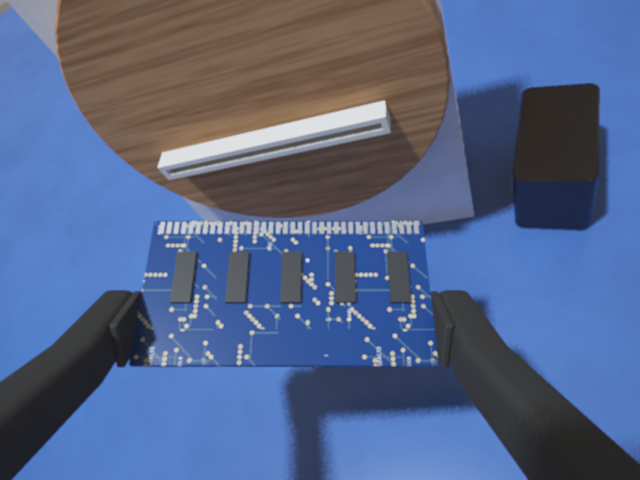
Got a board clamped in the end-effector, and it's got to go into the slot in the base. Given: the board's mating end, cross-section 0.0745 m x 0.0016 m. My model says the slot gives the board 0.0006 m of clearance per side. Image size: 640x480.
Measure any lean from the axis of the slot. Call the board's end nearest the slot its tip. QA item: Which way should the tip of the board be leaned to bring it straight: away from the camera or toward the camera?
The tip should be leaned 6.1° away from the camera.

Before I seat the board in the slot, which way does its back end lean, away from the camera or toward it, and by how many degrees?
Away from the camera, by 6.1 degrees.

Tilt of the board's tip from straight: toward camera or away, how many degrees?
Toward, 6.1°

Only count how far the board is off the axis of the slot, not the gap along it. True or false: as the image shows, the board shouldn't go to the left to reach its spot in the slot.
False

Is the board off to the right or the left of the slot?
It's off to the right.

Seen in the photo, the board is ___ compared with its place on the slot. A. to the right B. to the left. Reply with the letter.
A

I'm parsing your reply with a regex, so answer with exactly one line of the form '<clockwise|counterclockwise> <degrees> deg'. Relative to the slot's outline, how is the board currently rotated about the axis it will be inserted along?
clockwise 19.7 deg

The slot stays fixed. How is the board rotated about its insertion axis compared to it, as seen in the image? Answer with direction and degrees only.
clockwise 19.7 degrees

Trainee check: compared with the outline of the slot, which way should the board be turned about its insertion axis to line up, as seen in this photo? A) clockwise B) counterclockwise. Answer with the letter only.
B

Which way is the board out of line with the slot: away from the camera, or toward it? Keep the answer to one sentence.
It is out of line toward the camera.

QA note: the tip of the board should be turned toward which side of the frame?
Right

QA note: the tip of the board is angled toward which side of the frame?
Left
